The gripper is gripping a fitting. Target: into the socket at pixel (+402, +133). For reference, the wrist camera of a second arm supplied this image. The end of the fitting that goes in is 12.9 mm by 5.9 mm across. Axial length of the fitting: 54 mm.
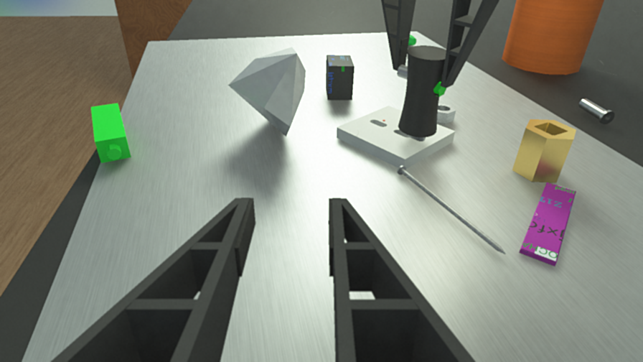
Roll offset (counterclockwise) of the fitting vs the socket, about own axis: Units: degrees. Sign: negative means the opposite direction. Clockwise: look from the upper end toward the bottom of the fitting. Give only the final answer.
2
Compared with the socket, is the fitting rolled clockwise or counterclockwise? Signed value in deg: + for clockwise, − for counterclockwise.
-2
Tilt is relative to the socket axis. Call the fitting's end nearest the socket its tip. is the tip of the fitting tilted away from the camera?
yes
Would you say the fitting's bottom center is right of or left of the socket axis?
right
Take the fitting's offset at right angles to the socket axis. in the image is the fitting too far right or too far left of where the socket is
too far right
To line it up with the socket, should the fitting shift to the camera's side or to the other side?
the other side
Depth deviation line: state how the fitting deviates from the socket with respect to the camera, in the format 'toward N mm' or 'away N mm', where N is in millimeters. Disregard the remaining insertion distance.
toward 6.8 mm
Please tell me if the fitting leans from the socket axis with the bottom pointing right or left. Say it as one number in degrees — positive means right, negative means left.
0
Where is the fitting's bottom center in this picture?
(415, 137)
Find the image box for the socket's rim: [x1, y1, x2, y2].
[393, 129, 411, 137]
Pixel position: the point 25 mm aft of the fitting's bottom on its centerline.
(421, 100)
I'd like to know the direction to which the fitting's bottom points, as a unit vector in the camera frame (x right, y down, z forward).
[0.00, 0.81, 0.59]
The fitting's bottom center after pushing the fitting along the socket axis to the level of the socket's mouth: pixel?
(415, 139)
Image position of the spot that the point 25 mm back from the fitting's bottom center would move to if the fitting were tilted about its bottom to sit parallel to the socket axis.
(421, 100)
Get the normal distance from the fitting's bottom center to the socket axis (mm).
10.9
